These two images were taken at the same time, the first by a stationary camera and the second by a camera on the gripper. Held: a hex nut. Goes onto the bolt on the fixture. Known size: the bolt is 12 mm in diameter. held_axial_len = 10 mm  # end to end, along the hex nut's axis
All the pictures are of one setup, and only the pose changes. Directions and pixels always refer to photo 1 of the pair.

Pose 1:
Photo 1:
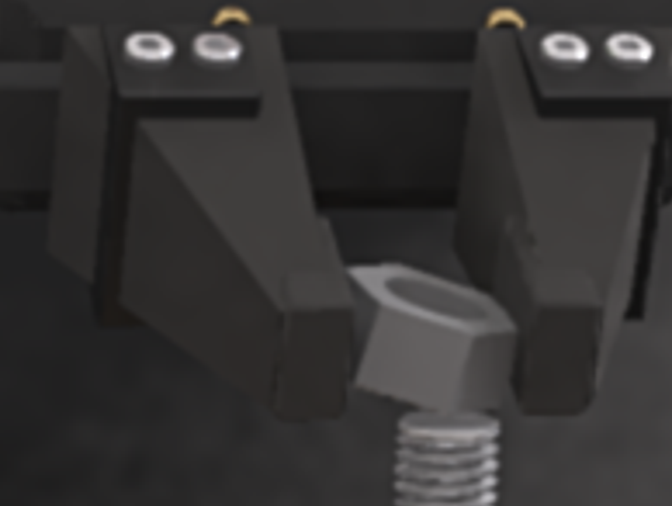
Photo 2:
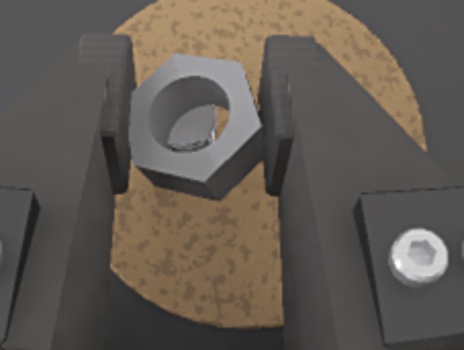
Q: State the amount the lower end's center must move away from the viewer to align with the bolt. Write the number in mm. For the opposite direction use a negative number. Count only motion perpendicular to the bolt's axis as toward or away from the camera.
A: -4.7
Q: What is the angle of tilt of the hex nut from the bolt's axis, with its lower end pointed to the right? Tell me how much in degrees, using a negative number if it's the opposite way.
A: -16
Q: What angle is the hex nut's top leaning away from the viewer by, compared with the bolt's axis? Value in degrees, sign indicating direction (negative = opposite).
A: -3
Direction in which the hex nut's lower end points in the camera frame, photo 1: [-0.32, 0.93, 0.15]

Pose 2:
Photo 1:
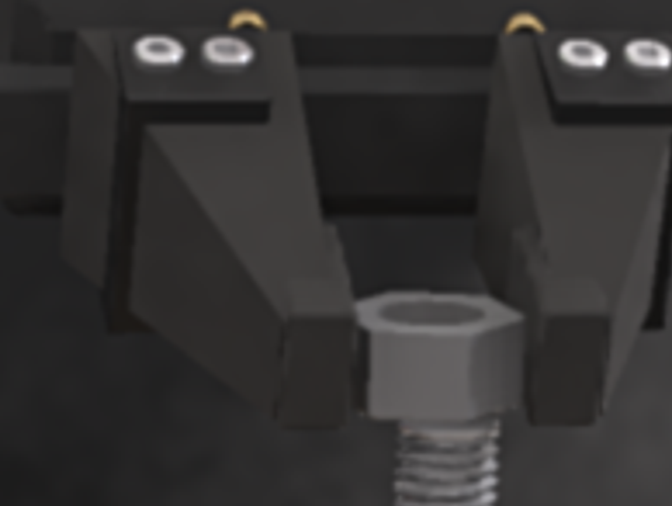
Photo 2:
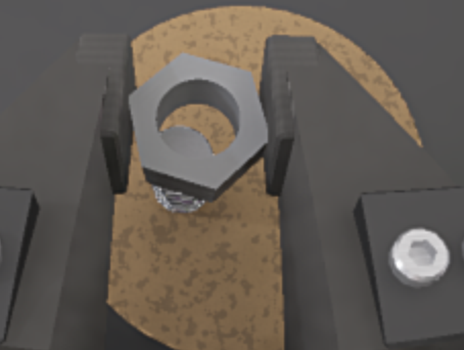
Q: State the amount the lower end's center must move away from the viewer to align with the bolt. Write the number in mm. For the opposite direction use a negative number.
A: 2.8
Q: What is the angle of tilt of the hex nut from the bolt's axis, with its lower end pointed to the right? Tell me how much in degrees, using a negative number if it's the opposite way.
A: 1
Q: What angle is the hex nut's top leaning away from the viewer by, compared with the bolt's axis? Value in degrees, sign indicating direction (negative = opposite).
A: -1
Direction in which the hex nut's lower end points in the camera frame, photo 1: [-0.04, 0.99, 0.14]

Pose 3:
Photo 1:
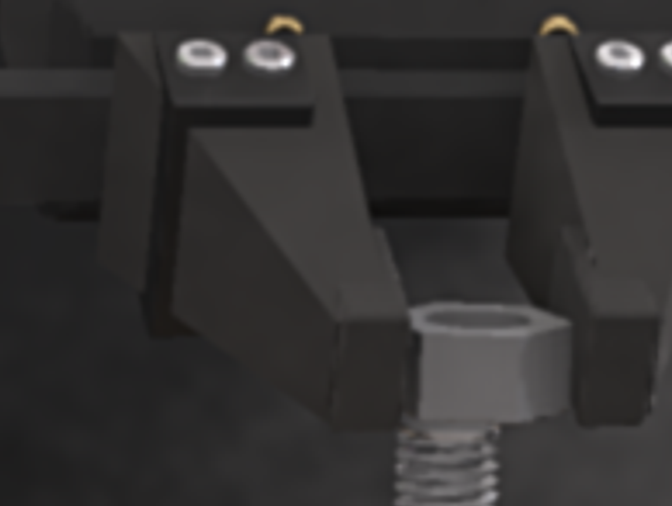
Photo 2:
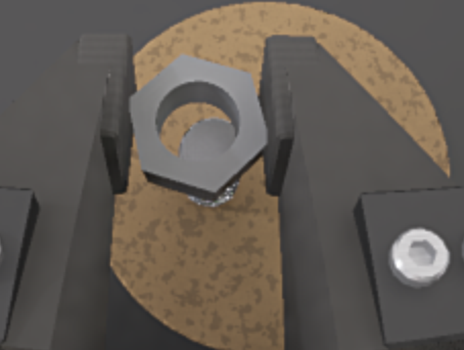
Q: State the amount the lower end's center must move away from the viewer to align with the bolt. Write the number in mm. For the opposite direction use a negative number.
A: 0.7
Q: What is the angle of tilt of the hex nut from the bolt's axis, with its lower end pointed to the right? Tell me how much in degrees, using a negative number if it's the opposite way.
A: 0
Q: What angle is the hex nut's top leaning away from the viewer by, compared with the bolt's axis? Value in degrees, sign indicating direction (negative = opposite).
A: 2
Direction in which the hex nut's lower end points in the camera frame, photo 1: [-0.04, 1.00, 0.09]
